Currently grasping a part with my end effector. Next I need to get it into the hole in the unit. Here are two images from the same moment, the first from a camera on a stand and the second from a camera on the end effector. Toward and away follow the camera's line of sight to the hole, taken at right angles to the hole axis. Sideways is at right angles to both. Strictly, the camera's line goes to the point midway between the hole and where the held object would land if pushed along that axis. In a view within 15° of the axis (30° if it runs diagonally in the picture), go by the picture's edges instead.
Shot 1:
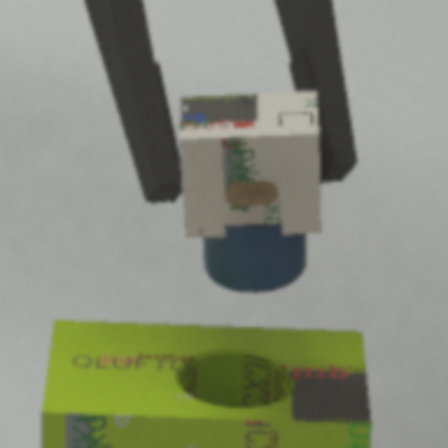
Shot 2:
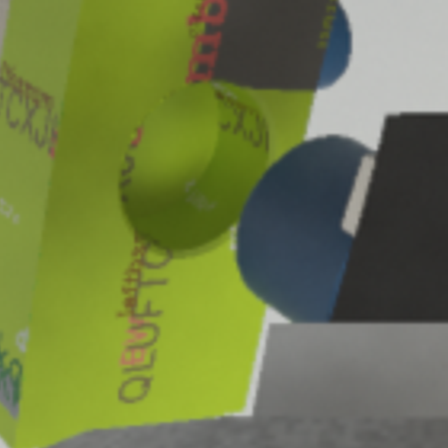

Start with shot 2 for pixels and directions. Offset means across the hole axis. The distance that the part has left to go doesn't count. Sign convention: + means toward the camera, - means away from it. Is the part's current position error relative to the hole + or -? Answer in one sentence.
The error is +.
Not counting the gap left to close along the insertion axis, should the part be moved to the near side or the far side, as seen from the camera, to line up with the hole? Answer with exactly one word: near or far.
far
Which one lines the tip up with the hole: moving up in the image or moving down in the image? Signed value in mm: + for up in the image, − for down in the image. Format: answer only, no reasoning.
-1.7
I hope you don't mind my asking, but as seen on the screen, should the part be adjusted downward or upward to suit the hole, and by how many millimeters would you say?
Downward, 1.7 mm
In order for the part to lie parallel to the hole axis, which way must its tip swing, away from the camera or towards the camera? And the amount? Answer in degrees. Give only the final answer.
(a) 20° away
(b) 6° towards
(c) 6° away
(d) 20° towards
c
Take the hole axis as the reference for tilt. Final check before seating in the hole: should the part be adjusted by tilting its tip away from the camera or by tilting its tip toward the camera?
It should be adjusted by tilting its tip 6° away from the camera.
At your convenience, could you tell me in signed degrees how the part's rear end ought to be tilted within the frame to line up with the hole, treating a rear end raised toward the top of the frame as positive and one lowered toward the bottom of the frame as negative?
+2°
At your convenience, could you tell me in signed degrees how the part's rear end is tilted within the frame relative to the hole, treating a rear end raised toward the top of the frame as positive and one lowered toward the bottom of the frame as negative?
-2°
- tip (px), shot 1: (255, 267)
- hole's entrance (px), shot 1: (236, 377)
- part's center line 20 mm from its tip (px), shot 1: (252, 194)
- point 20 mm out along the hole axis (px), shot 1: (239, 304)
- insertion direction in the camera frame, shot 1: [-0.04, 0.94, 0.35]
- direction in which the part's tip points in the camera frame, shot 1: [0.05, 0.90, 0.42]
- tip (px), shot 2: (302, 216)
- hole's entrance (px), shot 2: (201, 169)
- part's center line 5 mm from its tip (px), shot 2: (327, 232)
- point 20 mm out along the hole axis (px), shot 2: (280, 216)
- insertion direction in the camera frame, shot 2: [-0.70, -0.38, 0.60]
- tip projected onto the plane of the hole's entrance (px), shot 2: (186, 148)
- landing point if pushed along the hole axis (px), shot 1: (250, 371)
